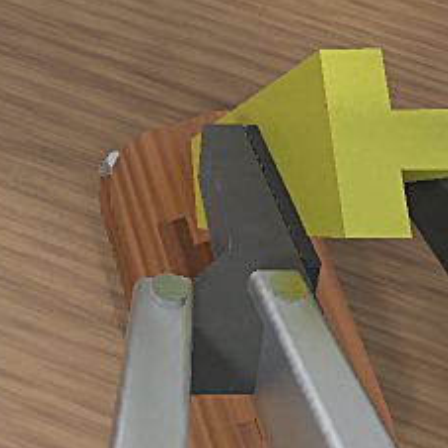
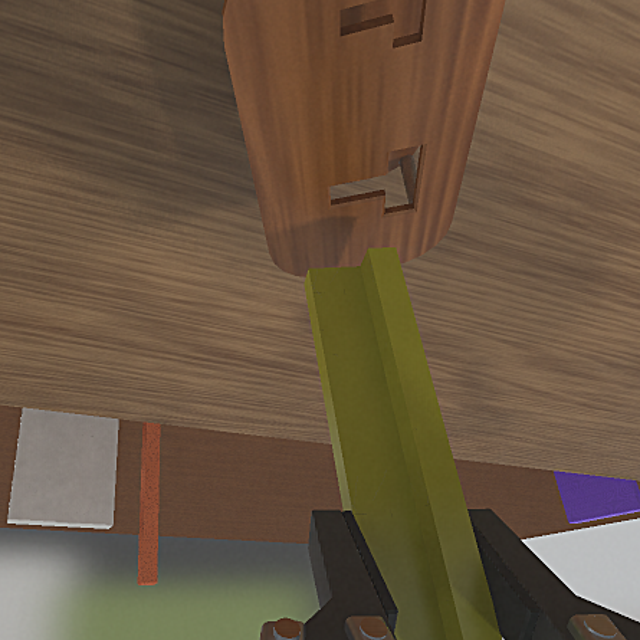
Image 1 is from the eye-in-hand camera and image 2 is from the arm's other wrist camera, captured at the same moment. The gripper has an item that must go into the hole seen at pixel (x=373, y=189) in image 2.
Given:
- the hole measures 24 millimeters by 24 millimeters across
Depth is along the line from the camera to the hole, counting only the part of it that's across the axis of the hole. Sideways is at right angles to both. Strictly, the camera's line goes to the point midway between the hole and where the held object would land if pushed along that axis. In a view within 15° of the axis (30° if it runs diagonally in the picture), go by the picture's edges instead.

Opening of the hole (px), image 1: (211, 255)
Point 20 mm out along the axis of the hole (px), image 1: (228, 258)
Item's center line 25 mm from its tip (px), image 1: (258, 177)
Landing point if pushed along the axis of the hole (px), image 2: (338, 235)
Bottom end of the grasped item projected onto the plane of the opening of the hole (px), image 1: (224, 185)

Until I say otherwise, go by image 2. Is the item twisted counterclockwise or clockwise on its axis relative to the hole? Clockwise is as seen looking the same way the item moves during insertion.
Clockwise

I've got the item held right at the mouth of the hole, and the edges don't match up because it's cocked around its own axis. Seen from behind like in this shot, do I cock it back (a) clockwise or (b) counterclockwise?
b
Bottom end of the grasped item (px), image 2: (344, 274)

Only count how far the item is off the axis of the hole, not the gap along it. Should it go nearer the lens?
Yes

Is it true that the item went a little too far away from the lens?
Yes
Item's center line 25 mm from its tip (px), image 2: (359, 345)

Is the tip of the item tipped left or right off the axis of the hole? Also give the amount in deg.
3° left

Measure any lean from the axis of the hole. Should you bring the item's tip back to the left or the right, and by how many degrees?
The right, 3°
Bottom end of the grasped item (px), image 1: (237, 182)
